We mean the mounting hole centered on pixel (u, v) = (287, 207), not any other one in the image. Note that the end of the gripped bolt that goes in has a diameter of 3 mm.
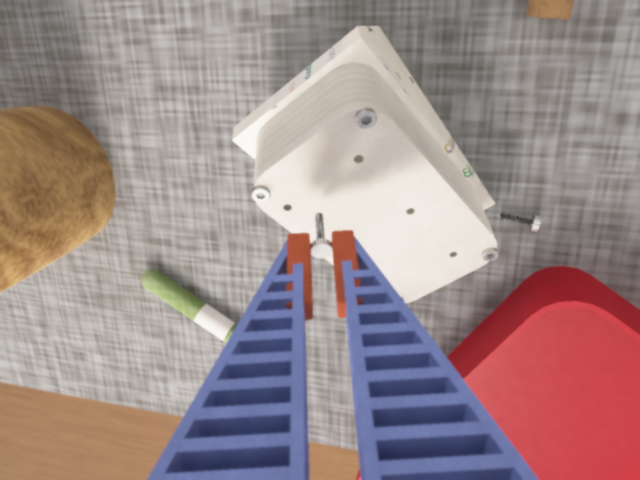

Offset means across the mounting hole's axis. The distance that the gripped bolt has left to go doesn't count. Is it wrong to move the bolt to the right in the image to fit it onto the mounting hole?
Yes
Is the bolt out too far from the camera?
No
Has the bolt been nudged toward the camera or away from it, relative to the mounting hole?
Toward it
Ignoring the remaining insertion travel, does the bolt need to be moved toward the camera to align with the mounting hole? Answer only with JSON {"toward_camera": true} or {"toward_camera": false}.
{"toward_camera": false}
